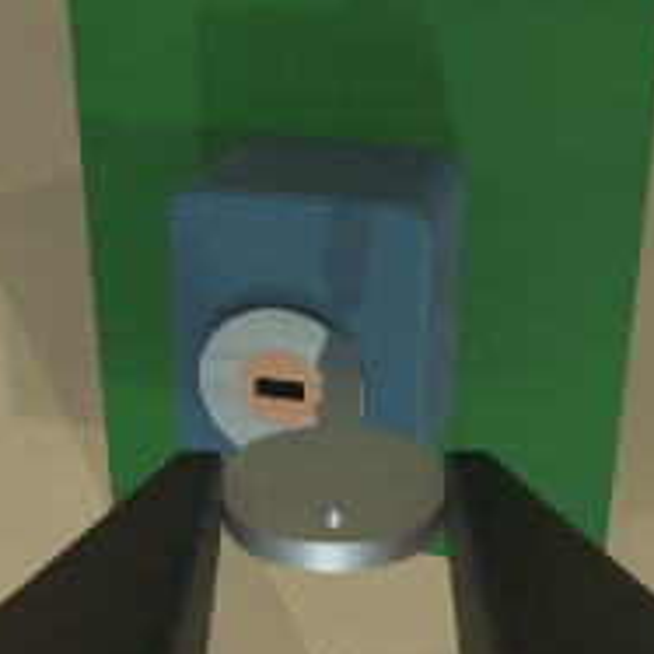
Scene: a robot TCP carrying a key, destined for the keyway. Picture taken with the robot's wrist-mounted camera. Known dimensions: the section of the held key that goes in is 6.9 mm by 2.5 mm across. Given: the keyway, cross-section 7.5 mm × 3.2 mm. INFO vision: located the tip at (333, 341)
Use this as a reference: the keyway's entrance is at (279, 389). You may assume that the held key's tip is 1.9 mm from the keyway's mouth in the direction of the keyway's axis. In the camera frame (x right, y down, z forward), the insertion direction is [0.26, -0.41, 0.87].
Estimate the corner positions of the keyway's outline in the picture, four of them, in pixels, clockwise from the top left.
(255, 376), (303, 382), (303, 401), (255, 395)
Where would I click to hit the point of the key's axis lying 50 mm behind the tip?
(333, 542)
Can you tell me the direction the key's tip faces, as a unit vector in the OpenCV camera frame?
[0.00, -0.45, 0.89]
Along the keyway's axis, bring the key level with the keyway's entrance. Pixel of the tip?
(336, 336)
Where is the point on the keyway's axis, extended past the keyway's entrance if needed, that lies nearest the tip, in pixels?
(275, 394)
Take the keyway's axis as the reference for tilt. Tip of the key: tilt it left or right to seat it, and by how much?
Right by 15°
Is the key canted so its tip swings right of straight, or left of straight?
Left
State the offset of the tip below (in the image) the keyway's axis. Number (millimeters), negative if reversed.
-10
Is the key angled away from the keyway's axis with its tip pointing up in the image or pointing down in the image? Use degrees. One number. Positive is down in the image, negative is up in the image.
-1
